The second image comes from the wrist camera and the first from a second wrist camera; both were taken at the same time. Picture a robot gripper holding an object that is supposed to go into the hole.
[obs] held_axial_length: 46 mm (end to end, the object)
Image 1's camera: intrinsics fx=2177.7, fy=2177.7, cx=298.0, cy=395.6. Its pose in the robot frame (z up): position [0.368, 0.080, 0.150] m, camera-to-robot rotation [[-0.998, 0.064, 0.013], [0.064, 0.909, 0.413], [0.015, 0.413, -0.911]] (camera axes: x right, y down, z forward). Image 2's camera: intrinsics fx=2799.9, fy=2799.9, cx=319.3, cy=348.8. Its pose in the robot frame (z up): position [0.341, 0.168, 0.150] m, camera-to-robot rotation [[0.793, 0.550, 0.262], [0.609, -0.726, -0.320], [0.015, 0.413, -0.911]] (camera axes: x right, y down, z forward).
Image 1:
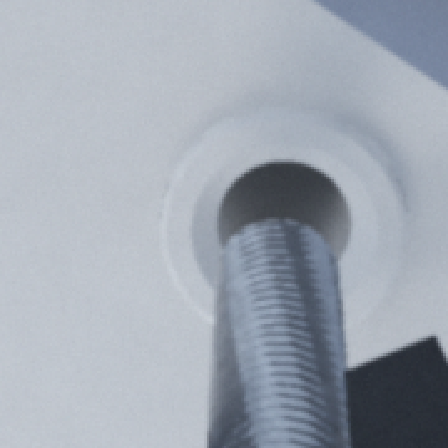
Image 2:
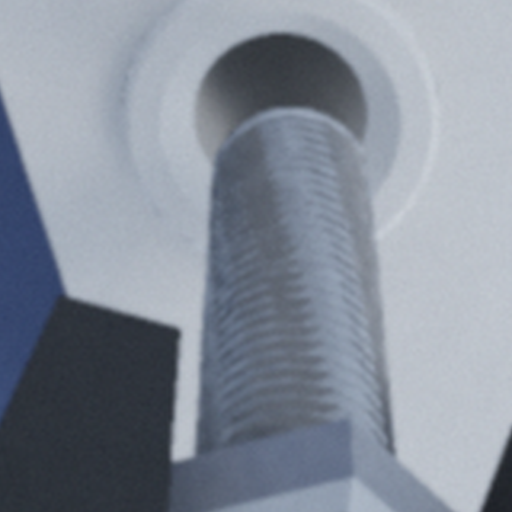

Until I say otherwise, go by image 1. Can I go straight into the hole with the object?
Yes. It's lined up and straight, so slide it straight in.
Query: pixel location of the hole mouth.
(284, 233)
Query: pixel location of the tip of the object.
(277, 276)
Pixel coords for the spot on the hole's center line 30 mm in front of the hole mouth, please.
(289, 427)
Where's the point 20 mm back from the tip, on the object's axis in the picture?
(279, 409)
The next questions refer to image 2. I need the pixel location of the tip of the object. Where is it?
(290, 180)
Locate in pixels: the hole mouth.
(280, 126)
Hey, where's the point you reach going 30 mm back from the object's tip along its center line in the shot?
(294, 456)
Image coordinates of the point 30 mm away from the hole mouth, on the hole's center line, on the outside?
(282, 373)
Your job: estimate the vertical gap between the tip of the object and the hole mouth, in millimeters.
7.3 mm
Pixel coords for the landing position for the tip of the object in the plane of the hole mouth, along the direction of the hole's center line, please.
(289, 129)
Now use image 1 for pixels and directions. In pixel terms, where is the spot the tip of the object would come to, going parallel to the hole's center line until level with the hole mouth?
(277, 235)
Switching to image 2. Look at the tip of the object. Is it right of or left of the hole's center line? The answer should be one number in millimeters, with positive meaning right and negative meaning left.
0.5
